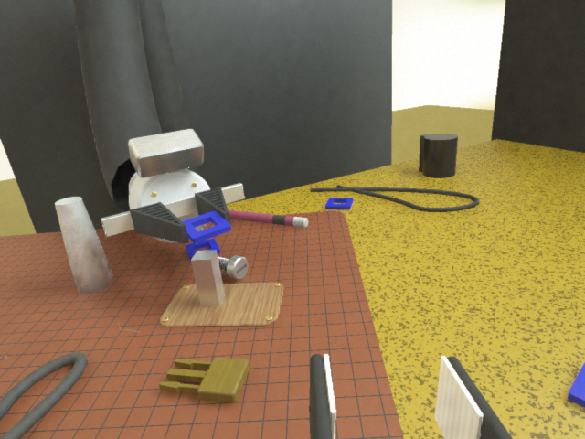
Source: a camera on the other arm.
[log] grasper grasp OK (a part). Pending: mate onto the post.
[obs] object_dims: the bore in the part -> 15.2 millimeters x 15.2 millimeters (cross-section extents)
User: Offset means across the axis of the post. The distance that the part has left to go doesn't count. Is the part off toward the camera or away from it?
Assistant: away
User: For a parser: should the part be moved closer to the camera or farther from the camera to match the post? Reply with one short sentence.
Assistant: It should be moved closer to the camera.
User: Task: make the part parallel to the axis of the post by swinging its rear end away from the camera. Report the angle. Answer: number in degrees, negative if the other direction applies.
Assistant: 7
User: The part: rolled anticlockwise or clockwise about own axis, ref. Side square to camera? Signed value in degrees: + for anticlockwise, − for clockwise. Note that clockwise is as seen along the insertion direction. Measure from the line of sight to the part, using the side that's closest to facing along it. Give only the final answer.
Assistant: 17
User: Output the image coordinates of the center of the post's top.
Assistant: [203, 254]
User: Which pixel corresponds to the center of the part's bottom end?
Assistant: [205, 229]
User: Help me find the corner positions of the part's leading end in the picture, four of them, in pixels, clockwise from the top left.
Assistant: [179, 227], [215, 215], [232, 230], [193, 244]
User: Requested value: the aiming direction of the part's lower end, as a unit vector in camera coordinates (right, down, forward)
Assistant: [0.06, 0.87, 0.49]
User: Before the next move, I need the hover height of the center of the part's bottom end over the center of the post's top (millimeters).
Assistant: 14.9
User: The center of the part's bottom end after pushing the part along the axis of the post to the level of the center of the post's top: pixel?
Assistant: [209, 247]
